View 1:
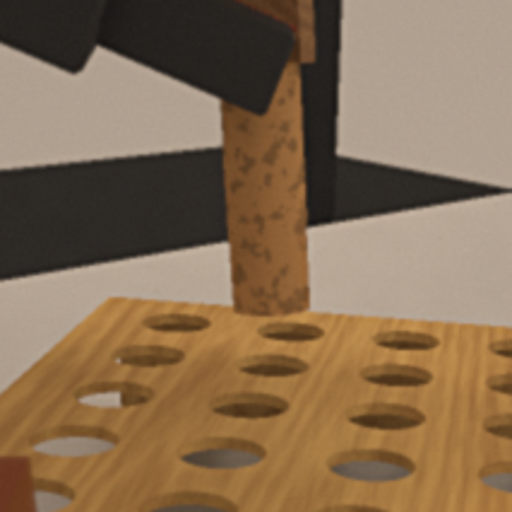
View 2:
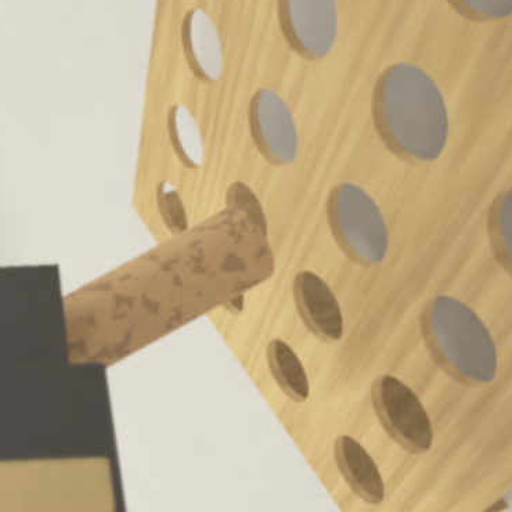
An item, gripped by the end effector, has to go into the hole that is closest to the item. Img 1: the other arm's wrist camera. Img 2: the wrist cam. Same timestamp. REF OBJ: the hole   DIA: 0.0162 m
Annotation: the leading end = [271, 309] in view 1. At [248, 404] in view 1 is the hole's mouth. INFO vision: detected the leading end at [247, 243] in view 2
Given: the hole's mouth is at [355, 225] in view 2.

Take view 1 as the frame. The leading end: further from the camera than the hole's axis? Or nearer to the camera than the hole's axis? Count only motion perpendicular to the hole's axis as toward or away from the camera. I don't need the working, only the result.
nearer

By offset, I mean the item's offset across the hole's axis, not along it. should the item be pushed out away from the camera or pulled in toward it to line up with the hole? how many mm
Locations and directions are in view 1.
pushed out away from the camera, 1.5 mm

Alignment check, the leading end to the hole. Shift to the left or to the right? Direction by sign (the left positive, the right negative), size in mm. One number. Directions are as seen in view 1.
4.1

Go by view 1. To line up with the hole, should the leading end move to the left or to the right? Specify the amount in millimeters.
4.1 mm left

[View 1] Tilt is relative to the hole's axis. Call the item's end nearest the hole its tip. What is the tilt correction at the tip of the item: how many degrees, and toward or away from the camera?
6° away from the camera
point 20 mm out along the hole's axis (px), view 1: [250, 305]
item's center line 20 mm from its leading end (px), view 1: [265, 202]
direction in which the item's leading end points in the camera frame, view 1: [0.03, 0.95, 0.31]
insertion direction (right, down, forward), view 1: [-0.05, 0.91, 0.40]
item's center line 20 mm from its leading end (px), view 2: [152, 295]
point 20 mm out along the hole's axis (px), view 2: [258, 263]
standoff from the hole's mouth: 19.7 mm
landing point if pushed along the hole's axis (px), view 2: [342, 205]
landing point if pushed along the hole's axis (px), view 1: [269, 407]

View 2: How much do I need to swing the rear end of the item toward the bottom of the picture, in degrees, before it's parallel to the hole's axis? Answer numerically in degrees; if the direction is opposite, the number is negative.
-7

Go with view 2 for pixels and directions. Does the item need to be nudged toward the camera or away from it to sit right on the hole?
Toward it

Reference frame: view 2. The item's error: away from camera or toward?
Away from the camera.
